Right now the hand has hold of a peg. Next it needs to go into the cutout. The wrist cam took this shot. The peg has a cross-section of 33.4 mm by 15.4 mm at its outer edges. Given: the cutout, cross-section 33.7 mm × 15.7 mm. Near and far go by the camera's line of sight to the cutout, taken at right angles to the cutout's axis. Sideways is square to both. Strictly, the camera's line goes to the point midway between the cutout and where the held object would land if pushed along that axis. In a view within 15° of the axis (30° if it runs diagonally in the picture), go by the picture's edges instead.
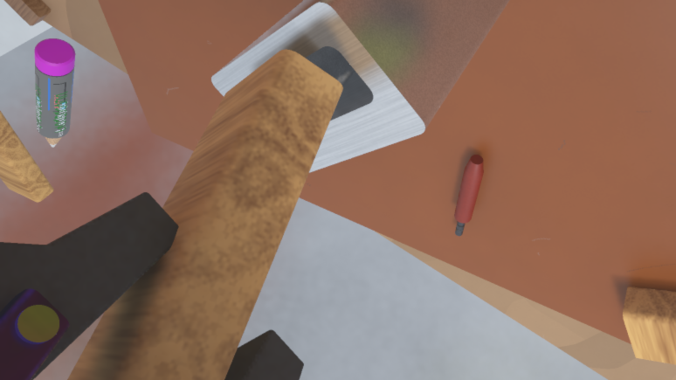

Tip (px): (280, 92)
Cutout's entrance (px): (311, 94)
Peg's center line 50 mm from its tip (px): (173, 313)
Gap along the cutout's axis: 3.9 mm
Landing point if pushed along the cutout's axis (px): (290, 82)

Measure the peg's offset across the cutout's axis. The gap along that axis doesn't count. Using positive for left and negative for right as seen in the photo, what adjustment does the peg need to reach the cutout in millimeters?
-5.1 mm

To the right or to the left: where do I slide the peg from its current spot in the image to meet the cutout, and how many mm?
To the right, 5.1 mm

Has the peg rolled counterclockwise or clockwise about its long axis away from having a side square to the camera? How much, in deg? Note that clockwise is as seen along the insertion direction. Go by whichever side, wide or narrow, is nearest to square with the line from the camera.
Clockwise, 16°

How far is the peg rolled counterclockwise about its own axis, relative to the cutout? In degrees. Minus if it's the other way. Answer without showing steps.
3

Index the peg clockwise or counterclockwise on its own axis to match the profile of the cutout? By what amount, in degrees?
Clockwise, 3°

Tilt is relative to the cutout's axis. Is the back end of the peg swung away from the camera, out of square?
Yes

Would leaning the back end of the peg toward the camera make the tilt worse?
No

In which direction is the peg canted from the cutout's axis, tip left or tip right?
Left
